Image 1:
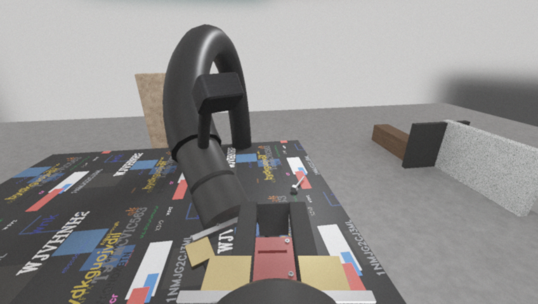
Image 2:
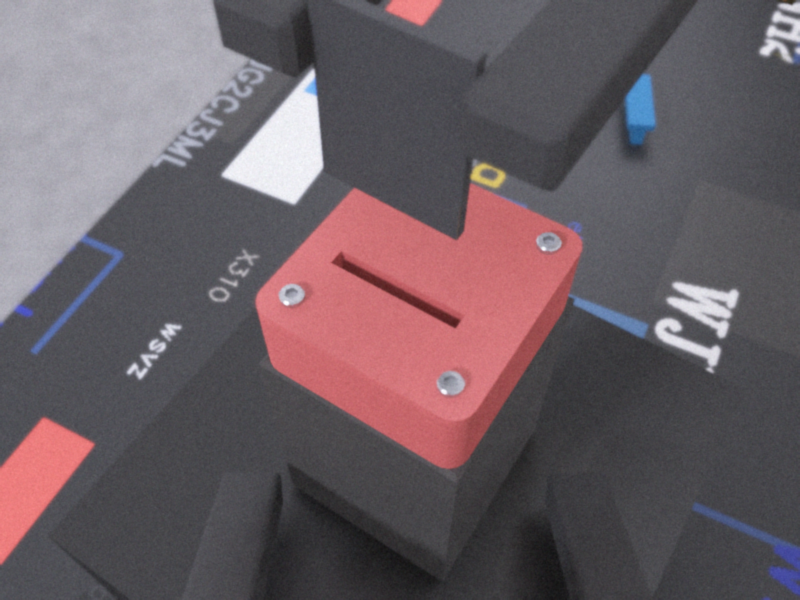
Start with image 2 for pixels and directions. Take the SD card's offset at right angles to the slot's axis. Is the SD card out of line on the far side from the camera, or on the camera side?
On the far side from the camera, 1.6 mm.
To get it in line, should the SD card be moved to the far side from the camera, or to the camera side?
To the camera side, 1.6 mm.
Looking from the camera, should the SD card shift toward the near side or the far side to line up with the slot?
Near side
